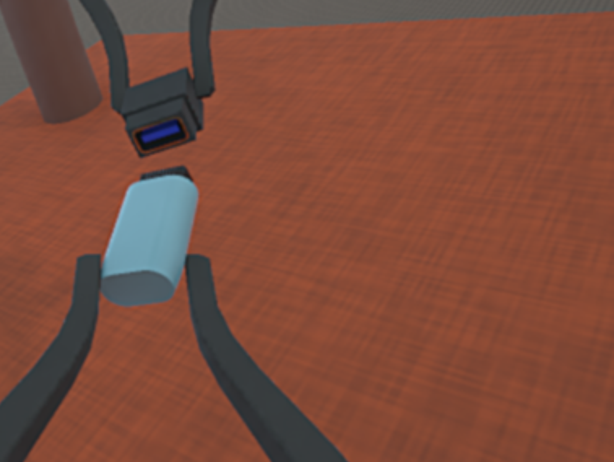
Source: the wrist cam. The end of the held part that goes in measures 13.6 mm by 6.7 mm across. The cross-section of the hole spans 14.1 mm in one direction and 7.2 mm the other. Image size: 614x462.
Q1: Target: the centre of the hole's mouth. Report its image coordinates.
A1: (160,135)

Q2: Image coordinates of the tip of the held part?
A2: (166,178)

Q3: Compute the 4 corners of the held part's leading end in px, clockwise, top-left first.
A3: (139,173), (185,163), (194,182), (149,191)

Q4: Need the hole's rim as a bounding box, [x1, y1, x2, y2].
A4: [132, 117, 188, 152]

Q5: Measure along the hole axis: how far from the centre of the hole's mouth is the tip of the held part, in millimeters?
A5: 13.0 mm

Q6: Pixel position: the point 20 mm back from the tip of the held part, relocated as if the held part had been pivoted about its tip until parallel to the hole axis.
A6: (162,225)

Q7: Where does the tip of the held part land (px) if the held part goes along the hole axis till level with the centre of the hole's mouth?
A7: (169,151)

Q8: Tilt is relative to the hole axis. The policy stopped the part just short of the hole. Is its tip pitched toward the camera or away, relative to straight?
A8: Its tip is pitched toward the camera.

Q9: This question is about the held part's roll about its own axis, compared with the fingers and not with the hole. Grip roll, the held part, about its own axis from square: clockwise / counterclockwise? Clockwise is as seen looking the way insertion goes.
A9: counterclockwise

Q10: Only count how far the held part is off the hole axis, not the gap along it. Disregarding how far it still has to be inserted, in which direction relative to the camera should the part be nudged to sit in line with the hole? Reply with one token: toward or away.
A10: toward

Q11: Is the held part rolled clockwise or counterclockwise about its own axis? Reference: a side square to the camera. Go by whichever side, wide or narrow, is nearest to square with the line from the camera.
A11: counterclockwise

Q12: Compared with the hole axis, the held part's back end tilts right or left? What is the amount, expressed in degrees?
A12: 7° left
